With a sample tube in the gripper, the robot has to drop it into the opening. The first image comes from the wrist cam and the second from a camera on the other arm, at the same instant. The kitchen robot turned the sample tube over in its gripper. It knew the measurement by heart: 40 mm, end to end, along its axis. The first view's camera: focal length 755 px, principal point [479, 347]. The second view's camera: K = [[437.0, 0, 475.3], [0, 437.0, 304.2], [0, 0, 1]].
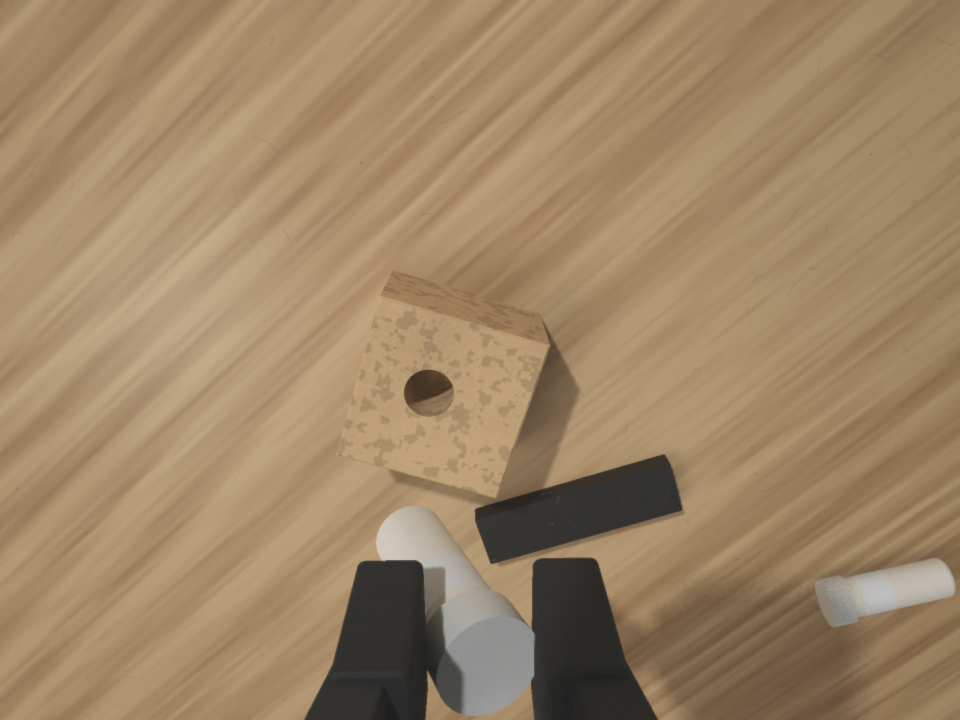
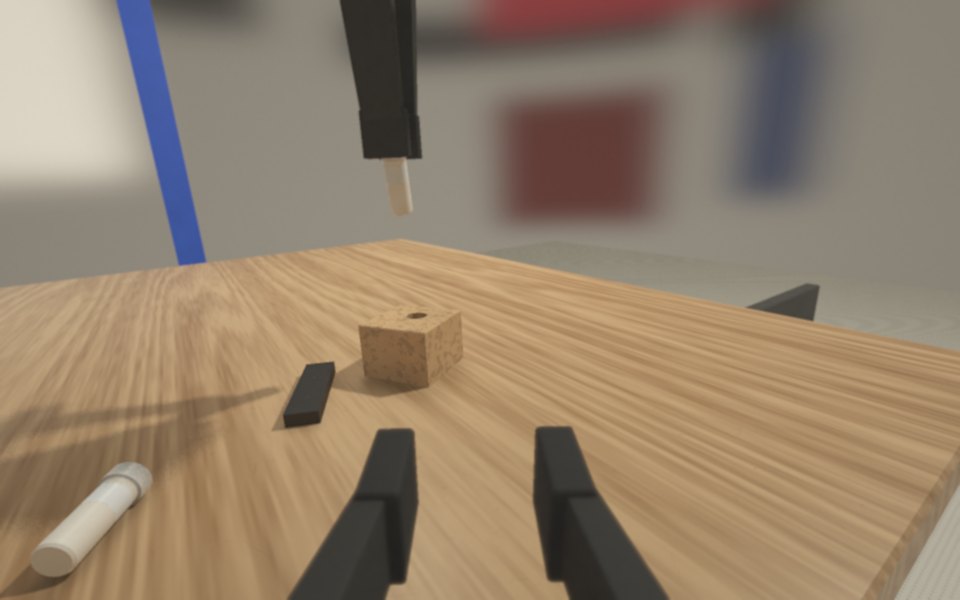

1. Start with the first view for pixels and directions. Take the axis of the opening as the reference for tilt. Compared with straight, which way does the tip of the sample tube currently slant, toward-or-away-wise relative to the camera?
Away from the camera

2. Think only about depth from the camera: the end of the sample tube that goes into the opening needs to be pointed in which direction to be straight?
Toward the camera

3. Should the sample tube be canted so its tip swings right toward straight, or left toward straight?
Right

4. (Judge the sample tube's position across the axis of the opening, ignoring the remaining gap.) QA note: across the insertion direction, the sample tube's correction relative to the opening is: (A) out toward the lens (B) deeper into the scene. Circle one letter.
A
